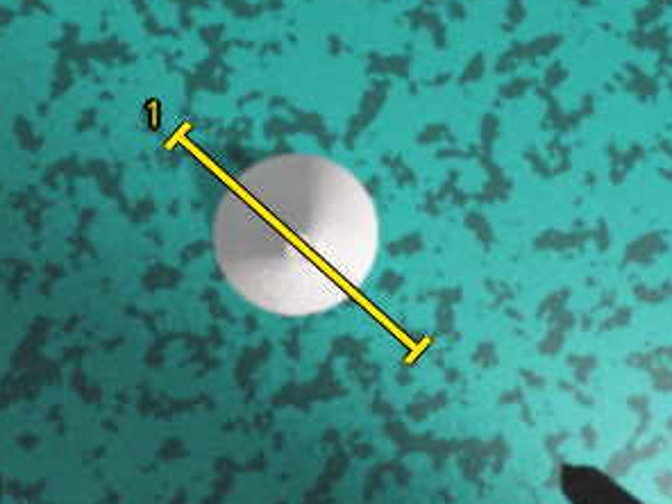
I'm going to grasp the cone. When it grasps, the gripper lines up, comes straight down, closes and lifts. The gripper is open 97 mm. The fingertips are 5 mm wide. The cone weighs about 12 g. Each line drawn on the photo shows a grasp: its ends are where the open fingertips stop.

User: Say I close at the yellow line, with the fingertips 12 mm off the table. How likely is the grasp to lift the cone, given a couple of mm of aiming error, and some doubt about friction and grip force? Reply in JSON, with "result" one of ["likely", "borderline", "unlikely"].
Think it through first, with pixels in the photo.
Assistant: Open fingertips: (178, 135) and (417, 350)
Way in: clear.
The fingers overlap it by 5 mm from their tips.
They meet a corner or a slope.
That's too steep for friction to hold.
Answer: {"result": "unlikely"}
